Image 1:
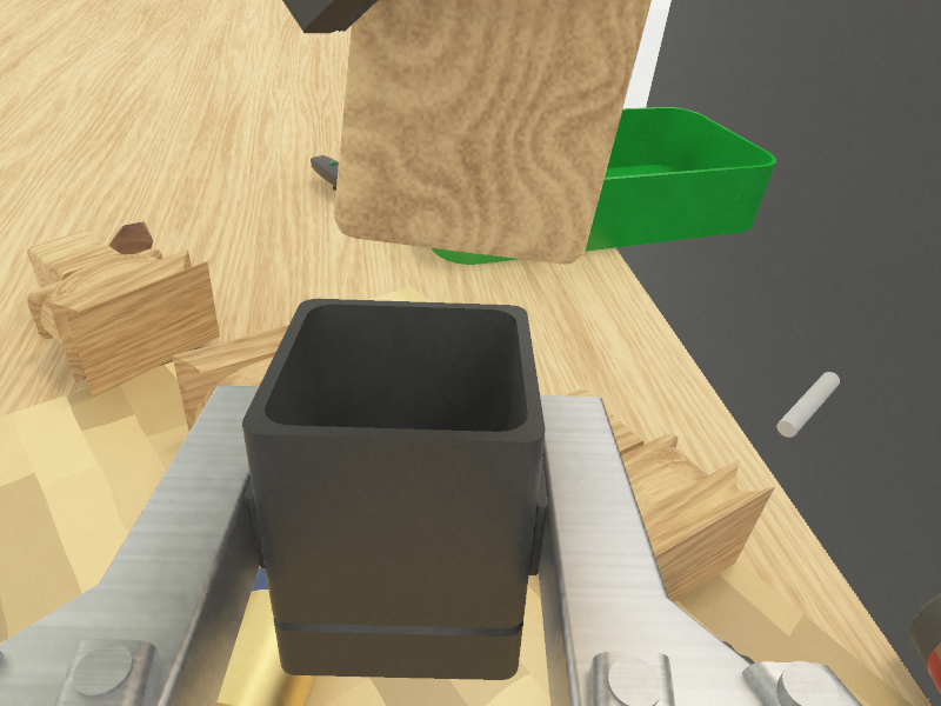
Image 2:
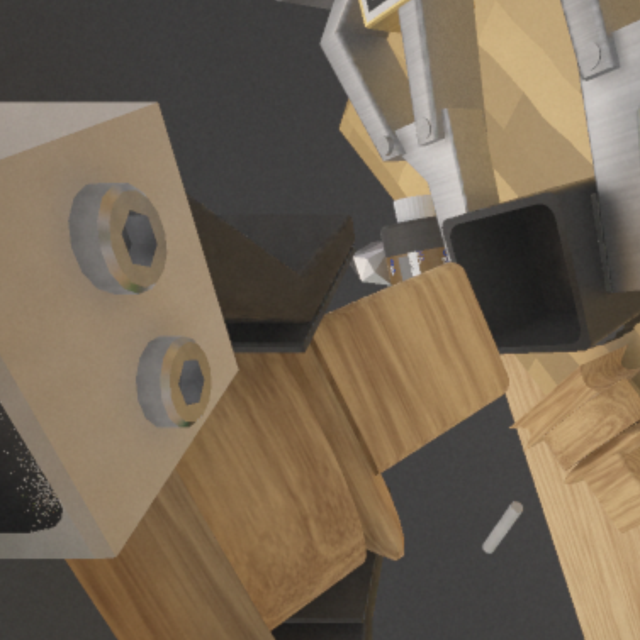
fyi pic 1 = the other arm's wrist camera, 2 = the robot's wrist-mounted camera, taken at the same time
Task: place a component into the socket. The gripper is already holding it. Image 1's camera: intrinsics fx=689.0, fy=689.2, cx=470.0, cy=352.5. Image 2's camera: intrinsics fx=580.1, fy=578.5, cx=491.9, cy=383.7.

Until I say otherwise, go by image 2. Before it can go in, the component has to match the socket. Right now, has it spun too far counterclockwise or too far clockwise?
counterclockwise

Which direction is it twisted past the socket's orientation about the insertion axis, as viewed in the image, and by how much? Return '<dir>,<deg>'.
counterclockwise,7.9

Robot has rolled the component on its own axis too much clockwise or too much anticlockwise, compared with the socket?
anticlockwise

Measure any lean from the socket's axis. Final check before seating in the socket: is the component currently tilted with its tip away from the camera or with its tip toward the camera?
It is tilted with its tip 8.6° toward the camera.

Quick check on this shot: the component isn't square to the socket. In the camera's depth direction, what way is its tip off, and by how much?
Toward the camera, 8.6°

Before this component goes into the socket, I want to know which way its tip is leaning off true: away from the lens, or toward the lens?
Toward the lens

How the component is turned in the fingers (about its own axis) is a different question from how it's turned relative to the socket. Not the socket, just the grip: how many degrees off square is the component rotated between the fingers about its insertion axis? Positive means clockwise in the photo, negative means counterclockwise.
-30.3°

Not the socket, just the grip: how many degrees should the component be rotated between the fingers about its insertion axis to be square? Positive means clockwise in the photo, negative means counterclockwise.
30.3°

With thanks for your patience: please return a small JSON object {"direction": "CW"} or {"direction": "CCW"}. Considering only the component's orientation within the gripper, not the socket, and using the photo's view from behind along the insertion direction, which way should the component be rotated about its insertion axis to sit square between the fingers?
{"direction": "CW"}

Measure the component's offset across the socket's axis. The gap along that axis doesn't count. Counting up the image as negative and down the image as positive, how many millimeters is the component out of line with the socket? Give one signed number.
+4.0 mm

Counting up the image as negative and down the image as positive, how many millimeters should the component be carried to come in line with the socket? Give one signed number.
-4.0 mm

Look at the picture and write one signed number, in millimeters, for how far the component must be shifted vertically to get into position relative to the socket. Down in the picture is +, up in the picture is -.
-4.0 mm

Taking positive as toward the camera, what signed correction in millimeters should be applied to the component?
+6.1 mm

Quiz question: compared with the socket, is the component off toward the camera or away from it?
Away from it
